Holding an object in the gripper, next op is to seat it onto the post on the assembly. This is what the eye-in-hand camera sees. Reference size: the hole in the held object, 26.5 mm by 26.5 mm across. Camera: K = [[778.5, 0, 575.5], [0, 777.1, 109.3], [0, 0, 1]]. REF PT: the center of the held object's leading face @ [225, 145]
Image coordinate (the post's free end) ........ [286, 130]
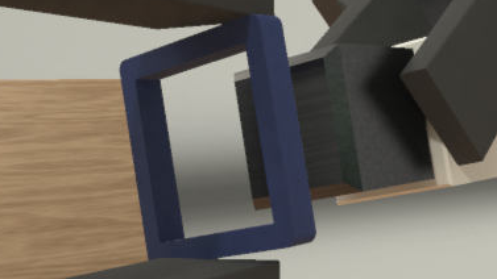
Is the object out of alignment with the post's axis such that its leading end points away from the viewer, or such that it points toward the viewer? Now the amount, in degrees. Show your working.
Leading end at [225, 145]
10 mm back along its center line: [165, 150]
If it were straight, that would be at [167, 150]
The difference has a component of 2.1 px away from the viewer
At about 4.64 px/mm, that's 2.1 / 4.64 = 0.5 mm
Its rear end leans asin(0.5 / 10) = 3° that way, so its leading end points toward the viewer
So: 3° toward

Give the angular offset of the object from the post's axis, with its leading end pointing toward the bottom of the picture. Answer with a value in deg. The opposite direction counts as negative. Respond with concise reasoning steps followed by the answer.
Leading end at [225, 145]
10 mm back along its center line: [165, 150]
If it were straight, that would be at [167, 150]
The difference has a component of 0.4 px toward the bottom of the picture
At about 6.87 px/mm, that's 0.4 / 6.87 = 0.1 mm
Its rear end leans asin(0.1 / 10) = 1° that way, so its leading end points toward the top of the picture
So: -1

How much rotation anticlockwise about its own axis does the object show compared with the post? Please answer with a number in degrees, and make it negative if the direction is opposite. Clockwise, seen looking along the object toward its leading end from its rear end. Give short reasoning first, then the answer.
Across its leading end, its midline runs from [208, 39] to [242, 252]
Matched to the post, that would run from [208, 39] to [241, 252]
So it's rolled about 0°
So: 0

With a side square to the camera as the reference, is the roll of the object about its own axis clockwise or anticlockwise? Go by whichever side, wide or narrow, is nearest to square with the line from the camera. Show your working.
Across its leading end, its midline runs from [208, 39] to [242, 252]
Square to the camera, that would run from [215, 37] to [234, 253]
So it's rolled about 6° anticlockwise
So: anticlockwise

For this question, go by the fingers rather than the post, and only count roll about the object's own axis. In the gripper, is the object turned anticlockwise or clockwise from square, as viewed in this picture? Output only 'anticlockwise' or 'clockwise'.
anticlockwise

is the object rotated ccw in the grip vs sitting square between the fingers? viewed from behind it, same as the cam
yes
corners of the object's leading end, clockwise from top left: [143, 62], [282, 13], [319, 241], [174, 262]
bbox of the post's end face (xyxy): [234, 56, 343, 199]
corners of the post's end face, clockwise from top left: [234, 81], [323, 56], [343, 182], [252, 199]
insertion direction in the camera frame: [0.43, -0.03, 0.90]
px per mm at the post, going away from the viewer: 4.4
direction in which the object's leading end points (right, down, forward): [0.47, -0.04, 0.88]
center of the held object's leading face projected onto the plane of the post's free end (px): [282, 140]
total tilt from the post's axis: 3°
